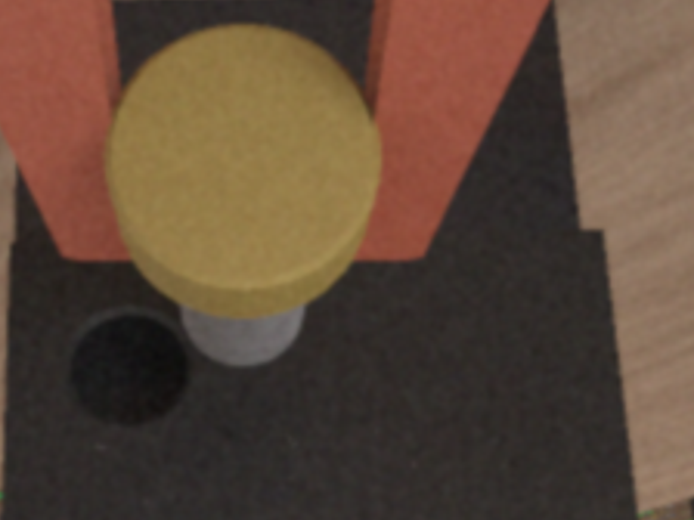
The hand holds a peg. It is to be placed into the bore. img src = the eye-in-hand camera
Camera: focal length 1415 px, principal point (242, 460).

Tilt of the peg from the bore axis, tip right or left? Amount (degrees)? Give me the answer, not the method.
right, 1°
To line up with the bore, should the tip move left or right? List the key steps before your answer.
Tip at (242, 306), bore at (128, 365)
Gap along the axis ≈ 14.0 mm
Pushed straight in, it lands at (242, 362)
Its miss has a component of 113.2 px right
Scale that way ≈ 9.33 px/mm
Offset = 113.2 / 9.33 = 12.1 mm
Answer: left
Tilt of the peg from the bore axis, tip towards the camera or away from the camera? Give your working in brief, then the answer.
If it were straight, the peg would be seen about 25° from end-on
It's seen about 15° from end-on
Its rear end leans 25 - 15 = 10° towards the camera, so its tip points away from the camera
Answer: away
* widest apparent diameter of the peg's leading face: 121 px
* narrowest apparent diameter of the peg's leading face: 117 px
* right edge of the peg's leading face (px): (302, 300)
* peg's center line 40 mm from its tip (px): (242, 158)
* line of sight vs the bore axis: 23°
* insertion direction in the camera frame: [0.00, 0.32, 0.95]
